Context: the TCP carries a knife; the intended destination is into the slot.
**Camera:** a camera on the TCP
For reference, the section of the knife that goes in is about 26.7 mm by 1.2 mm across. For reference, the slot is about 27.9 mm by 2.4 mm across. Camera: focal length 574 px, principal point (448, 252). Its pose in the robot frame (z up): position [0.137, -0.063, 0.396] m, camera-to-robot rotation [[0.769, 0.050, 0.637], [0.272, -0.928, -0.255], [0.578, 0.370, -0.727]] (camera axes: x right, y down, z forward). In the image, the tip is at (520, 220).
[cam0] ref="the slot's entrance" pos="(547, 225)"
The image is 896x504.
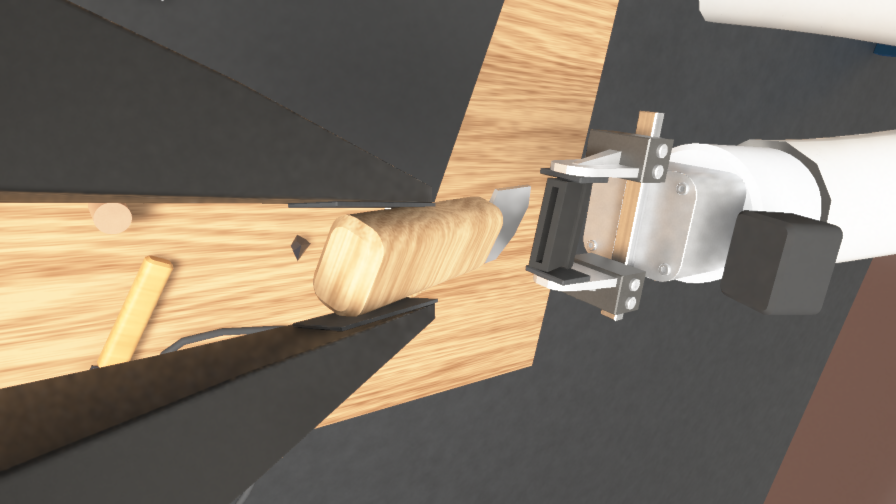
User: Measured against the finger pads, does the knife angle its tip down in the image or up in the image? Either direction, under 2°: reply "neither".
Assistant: up
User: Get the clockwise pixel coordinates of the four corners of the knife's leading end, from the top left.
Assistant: (527, 205), (528, 206), (514, 235), (512, 234)
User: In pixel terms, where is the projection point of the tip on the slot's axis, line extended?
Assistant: (529, 228)
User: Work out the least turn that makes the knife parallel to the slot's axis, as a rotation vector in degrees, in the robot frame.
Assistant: [-1, 0, -2]
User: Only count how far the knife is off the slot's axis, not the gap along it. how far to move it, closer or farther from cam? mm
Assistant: closer, 2.4 mm
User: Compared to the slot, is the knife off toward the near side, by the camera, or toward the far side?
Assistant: Toward the far side, 2.4 mm.
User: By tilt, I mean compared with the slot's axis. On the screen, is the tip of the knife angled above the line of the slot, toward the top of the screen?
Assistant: Yes
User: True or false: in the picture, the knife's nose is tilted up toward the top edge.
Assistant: True
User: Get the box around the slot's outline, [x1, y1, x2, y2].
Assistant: [535, 186, 558, 263]
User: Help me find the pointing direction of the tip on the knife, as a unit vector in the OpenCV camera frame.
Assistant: [0.47, -0.15, 0.87]
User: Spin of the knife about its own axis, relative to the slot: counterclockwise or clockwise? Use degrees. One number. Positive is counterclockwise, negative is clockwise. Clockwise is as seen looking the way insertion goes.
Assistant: -15
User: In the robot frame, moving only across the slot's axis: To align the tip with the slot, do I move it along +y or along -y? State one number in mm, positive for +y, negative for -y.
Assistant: -1.7
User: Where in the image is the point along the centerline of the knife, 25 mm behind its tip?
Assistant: (489, 228)
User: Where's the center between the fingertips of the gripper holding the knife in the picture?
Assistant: (416, 252)
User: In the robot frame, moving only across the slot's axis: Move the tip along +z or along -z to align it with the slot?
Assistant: +z
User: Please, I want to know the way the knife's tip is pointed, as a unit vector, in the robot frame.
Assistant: [0.91, 0.04, -0.41]
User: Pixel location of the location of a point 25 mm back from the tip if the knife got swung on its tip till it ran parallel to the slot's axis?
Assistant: (490, 225)
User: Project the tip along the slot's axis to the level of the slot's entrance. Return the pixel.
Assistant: (539, 217)
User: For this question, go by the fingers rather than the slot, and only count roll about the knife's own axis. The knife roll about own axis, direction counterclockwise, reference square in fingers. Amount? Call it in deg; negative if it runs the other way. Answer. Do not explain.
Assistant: -30
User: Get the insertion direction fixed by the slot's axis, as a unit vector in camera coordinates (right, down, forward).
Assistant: [0.47, -0.10, 0.88]
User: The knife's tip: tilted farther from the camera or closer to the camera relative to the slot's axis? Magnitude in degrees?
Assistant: 1° closer
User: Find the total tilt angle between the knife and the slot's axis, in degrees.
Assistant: 3
